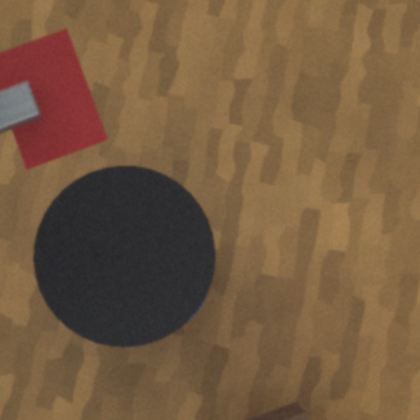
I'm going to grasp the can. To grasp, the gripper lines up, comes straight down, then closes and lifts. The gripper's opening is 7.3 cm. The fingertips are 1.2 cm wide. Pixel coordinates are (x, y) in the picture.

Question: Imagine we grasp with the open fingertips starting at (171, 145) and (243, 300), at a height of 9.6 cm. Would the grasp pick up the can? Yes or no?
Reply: No
